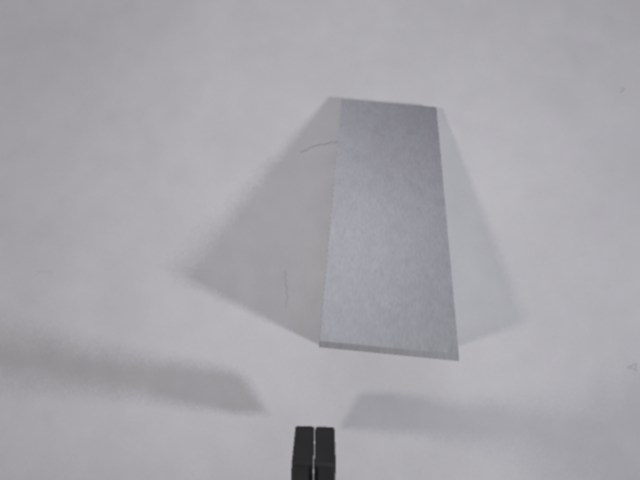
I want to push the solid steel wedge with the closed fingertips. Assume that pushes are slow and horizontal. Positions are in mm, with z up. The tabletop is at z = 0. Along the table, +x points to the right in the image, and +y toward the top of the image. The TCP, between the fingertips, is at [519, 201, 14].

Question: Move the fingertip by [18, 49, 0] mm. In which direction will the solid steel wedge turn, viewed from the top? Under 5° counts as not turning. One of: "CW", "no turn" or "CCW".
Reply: no turn
